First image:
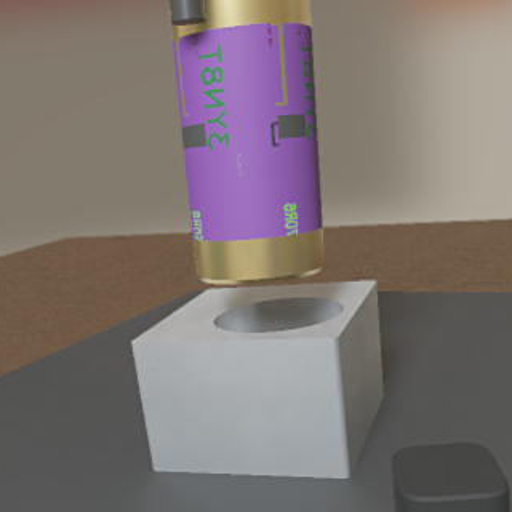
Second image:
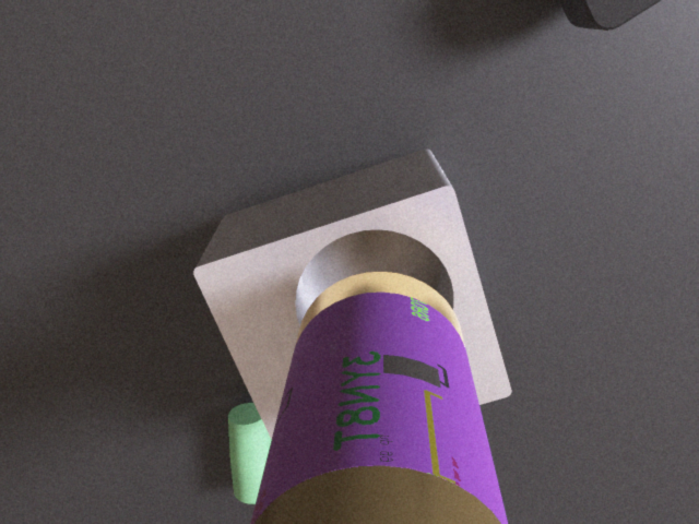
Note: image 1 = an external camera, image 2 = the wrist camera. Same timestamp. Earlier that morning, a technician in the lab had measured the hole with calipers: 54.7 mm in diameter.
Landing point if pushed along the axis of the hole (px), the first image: [265, 313]
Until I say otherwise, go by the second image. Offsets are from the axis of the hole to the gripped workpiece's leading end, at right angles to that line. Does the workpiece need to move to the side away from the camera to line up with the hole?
No
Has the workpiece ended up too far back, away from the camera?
Yes
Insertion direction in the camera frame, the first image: [0.13, 0.94, 0.32]
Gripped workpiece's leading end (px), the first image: [260, 273]
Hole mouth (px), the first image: [278, 313]
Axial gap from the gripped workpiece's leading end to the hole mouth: 17.2 mm
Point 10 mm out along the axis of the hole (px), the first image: [275, 290]
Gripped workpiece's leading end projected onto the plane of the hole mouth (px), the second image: [377, 320]
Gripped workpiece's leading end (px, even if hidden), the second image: [379, 344]
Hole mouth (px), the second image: [374, 304]
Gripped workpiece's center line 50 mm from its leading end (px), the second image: [379, 442]
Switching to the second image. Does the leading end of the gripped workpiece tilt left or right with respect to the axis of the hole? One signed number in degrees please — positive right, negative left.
3
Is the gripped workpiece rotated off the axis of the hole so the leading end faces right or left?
Right
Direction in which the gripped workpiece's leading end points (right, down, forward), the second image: [0.04, -0.38, 0.92]
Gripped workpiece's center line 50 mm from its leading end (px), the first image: [250, 148]
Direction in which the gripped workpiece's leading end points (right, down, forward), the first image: [0.09, 0.96, 0.28]
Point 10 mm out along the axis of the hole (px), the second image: [376, 317]
